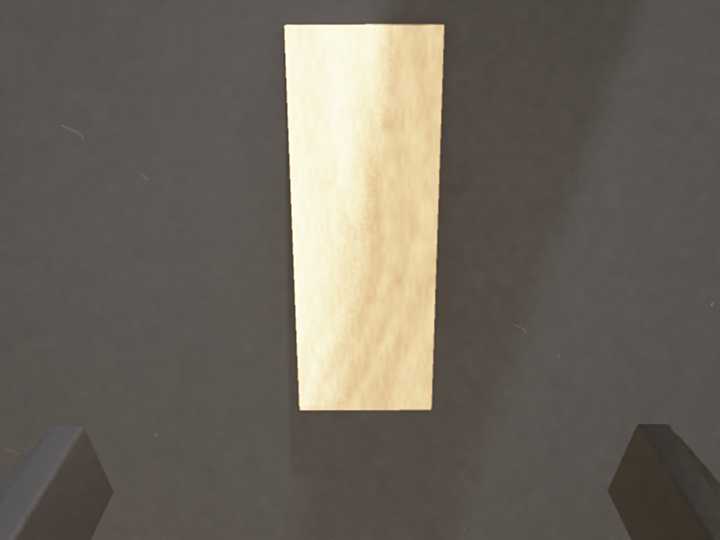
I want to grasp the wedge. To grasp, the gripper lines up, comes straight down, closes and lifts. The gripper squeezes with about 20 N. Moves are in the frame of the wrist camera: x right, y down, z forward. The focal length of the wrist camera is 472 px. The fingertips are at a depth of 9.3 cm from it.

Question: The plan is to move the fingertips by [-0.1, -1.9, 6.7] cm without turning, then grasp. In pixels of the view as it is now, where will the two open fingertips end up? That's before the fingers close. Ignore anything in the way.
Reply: [207, 322] and [508, 321]

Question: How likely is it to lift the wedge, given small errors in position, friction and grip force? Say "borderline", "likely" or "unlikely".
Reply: likely
